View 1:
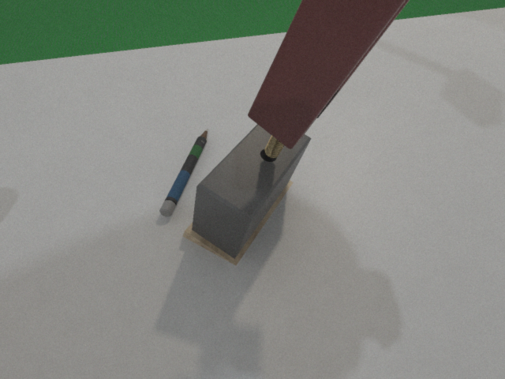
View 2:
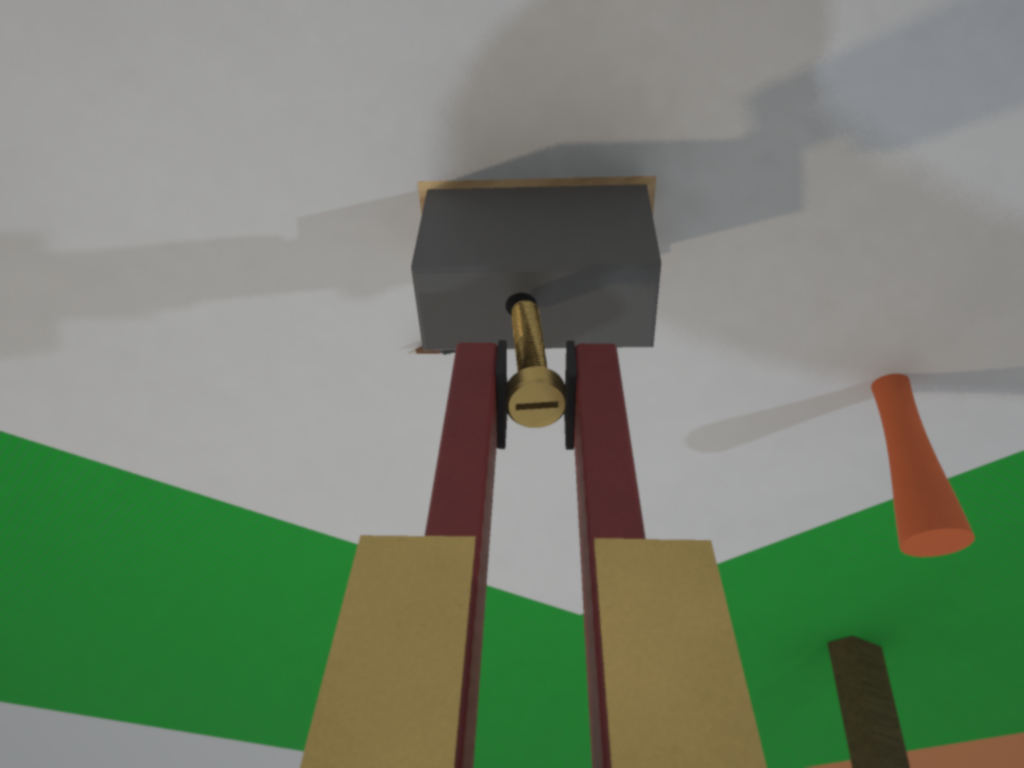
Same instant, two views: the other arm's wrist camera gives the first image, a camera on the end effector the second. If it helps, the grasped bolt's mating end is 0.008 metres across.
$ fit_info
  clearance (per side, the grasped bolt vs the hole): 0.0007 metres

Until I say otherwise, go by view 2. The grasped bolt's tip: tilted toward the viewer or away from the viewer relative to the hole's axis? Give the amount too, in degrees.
6.1° away
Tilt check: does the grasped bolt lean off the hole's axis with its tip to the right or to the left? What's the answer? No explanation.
Left
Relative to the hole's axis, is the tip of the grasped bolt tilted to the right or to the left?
Left
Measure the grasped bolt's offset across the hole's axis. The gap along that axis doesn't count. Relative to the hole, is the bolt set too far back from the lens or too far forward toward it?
Too far forward toward the lens, 1.3 mm.
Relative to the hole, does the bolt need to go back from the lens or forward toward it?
Back from the lens, 1.3 mm.
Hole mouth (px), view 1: [268, 155]
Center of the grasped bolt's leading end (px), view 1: [271, 152]
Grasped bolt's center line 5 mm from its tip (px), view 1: [274, 146]
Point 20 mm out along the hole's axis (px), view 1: [279, 127]
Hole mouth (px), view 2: [521, 305]
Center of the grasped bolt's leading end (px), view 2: [525, 311]
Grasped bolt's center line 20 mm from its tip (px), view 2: [530, 350]
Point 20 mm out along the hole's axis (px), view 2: [519, 349]
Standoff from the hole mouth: 4.6 mm
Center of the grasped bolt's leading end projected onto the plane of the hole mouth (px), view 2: [525, 302]
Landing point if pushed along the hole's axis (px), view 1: [269, 157]
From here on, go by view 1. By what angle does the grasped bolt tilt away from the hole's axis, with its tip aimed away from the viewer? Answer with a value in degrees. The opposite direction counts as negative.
+6.0
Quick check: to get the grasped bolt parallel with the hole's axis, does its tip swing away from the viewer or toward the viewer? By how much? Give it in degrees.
6.0° toward
